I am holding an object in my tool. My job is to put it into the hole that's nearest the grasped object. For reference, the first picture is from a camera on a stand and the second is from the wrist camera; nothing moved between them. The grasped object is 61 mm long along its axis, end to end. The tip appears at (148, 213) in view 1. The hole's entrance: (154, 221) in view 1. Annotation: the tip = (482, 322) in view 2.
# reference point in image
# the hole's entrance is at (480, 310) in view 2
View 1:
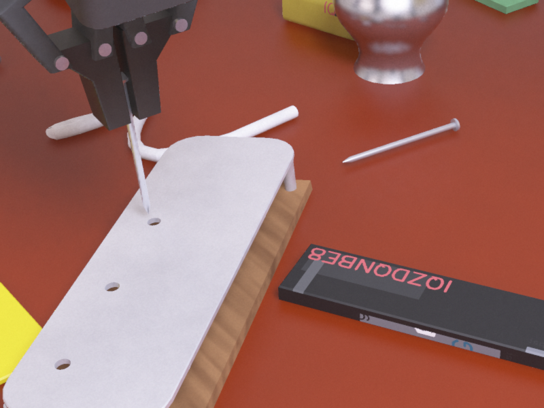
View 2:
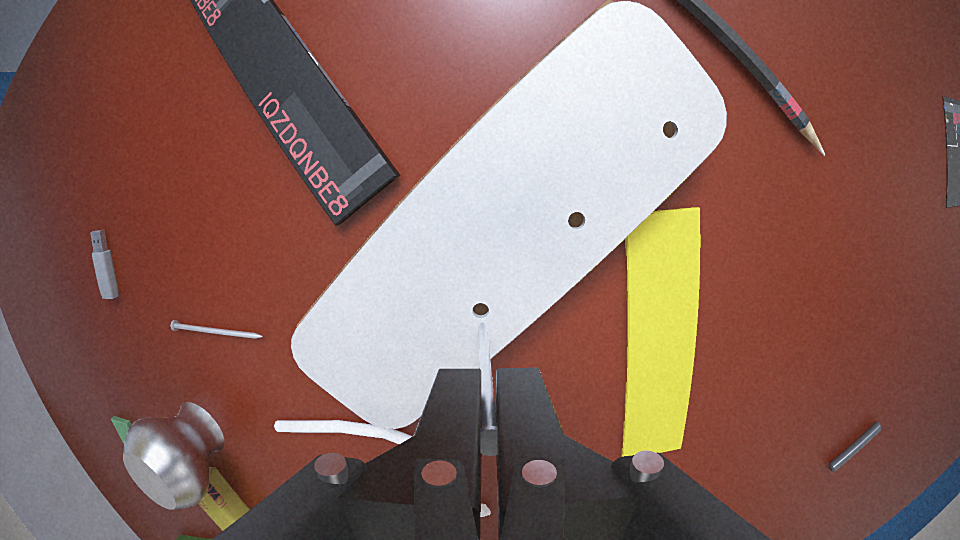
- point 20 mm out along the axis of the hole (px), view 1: (144, 176)
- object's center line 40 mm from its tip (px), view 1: (130, 127)
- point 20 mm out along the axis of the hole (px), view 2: (479, 342)
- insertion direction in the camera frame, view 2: [0.02, -0.33, 0.94]
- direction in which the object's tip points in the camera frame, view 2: [-0.02, -0.21, 0.98]
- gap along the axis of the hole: 2.5 mm
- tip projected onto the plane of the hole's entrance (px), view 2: (482, 319)
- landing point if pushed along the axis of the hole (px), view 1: (149, 218)
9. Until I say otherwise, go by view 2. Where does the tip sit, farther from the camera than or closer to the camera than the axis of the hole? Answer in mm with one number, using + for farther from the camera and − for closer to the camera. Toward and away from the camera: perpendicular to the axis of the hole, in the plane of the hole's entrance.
2.9
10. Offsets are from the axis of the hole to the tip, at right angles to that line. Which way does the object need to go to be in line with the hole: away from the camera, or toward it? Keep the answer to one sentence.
It needs to go toward the camera.
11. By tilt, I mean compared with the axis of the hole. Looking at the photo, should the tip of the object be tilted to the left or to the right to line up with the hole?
To the right.
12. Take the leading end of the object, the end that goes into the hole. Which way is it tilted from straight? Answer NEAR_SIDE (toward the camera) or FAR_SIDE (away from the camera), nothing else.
FAR_SIDE
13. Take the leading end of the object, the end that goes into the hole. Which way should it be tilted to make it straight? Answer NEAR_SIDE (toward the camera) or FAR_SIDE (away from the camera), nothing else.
NEAR_SIDE
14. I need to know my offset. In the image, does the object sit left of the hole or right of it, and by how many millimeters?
Right of it, 0.7 mm
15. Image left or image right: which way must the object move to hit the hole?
Image left
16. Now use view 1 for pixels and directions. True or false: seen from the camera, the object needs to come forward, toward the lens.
True
